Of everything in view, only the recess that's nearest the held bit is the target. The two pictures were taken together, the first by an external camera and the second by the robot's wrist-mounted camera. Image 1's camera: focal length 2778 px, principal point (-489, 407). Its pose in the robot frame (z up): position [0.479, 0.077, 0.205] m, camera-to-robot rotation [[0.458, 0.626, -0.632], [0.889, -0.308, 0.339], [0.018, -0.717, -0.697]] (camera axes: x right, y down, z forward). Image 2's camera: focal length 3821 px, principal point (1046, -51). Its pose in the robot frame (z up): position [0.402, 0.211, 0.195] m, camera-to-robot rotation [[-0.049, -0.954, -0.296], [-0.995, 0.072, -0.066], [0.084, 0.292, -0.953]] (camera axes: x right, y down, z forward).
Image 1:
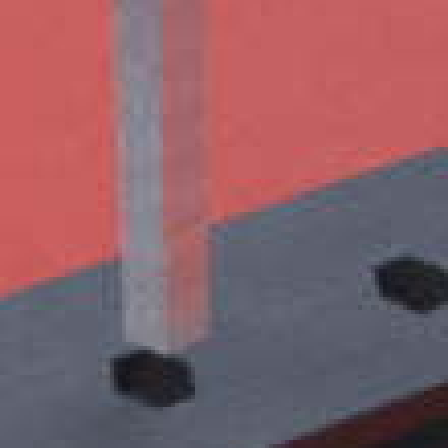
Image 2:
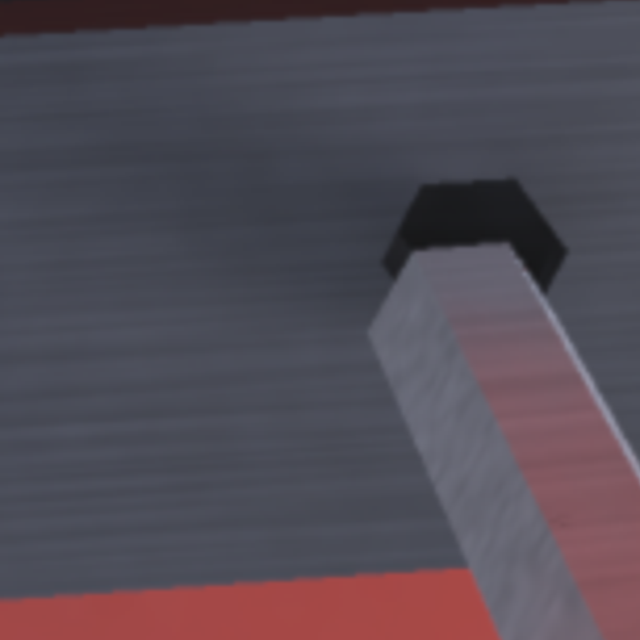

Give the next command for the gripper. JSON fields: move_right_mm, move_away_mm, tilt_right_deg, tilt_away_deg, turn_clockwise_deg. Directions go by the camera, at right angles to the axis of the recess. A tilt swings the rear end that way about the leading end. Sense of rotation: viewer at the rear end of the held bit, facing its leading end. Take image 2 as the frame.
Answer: {"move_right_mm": 0.2, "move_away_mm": -0.6, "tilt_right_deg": -13, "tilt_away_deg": 3, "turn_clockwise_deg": -4}
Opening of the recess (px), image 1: (153, 378)
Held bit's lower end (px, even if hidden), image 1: (165, 324)
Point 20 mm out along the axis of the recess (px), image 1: (191, 224)
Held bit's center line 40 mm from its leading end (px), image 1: (159, 26)
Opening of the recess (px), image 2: (474, 257)
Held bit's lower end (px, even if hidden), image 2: (459, 319)
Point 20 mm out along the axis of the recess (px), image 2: (448, 422)
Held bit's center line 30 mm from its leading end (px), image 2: (589, 580)
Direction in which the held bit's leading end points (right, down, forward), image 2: [-0.32, -0.27, 0.91]
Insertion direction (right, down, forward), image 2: [-0.08, -0.29, 0.95]
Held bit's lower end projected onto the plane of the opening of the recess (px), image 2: (468, 268)
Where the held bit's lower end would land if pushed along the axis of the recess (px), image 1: (152, 373)
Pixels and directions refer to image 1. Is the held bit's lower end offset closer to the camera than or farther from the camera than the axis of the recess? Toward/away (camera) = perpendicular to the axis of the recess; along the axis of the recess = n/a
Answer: Farther
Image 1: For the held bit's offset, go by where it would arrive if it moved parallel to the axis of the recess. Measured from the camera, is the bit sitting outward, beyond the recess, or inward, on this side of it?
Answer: Outward
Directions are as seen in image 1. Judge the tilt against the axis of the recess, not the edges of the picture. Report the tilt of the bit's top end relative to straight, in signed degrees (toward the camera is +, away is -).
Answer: +10°
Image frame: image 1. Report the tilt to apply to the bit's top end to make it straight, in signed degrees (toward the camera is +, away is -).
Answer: -10°
